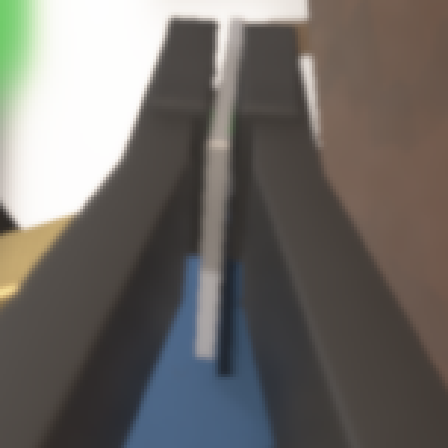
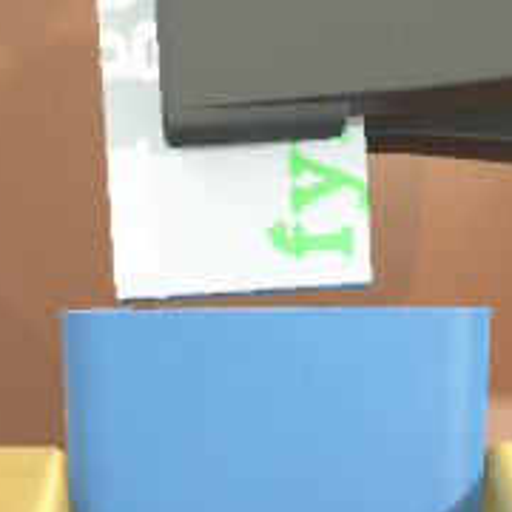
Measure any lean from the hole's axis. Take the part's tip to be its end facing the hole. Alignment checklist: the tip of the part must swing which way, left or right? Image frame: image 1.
right
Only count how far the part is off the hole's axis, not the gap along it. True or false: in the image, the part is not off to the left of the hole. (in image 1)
False
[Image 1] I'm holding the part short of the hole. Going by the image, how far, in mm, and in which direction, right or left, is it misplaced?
1.8 mm, left
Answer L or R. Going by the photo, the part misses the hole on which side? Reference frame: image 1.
L
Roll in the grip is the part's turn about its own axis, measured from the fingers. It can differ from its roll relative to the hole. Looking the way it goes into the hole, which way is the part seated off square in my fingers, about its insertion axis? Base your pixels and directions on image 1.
Clockwise
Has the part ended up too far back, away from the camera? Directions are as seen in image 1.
Yes
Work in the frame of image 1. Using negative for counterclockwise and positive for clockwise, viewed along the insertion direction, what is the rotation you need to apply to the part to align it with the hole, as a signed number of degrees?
-2°
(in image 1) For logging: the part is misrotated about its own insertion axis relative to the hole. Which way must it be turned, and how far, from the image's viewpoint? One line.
counterclockwise 2 degrees
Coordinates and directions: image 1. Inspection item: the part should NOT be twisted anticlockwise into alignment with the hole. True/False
False
